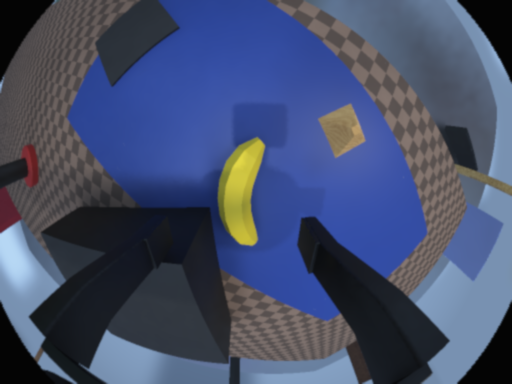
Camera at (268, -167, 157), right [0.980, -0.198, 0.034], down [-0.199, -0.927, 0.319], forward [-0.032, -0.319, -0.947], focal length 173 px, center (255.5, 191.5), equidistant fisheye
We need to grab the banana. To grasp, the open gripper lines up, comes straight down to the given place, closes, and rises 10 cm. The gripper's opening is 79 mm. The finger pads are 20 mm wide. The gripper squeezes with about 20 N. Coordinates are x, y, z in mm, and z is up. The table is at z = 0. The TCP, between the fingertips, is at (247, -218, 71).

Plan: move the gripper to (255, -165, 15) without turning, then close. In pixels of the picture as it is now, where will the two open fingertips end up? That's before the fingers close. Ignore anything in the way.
(187, 138) and (281, 137)

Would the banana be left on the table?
Yes

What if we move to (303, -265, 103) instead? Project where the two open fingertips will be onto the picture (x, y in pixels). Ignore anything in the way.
(278, 309) and (386, 286)

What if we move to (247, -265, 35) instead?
(206, 253) and (293, 253)

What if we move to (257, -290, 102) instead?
(216, 332) and (325, 325)

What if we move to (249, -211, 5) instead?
(197, 187) and (281, 187)

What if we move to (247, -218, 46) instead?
(183, 212) and (290, 213)

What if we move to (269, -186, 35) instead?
(201, 161) and (309, 162)

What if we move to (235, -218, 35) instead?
(176, 209) and (272, 210)

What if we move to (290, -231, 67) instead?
(241, 234) and (355, 229)
